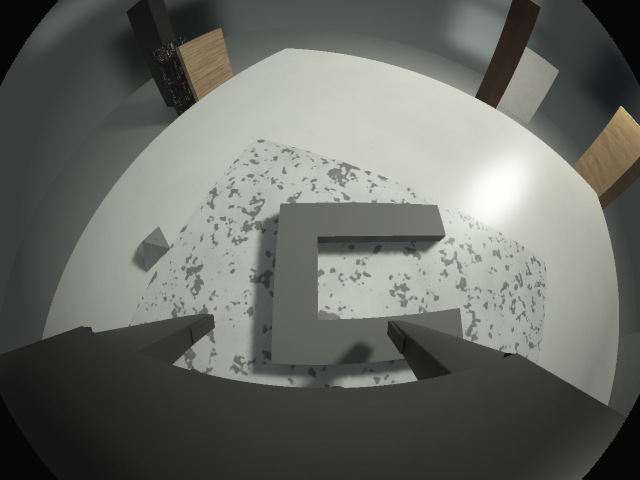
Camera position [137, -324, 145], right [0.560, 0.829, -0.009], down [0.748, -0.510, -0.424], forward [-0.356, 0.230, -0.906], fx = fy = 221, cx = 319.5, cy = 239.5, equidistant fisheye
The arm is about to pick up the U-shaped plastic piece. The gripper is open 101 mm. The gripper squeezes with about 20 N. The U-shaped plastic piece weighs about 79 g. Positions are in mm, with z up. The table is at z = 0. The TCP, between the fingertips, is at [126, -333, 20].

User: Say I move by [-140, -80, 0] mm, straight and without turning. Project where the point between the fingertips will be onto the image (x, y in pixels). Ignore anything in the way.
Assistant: [138, 223]

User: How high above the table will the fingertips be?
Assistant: 20 mm

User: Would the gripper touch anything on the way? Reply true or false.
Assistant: false

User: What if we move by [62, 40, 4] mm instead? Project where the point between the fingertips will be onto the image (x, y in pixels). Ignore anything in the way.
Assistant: [420, 372]
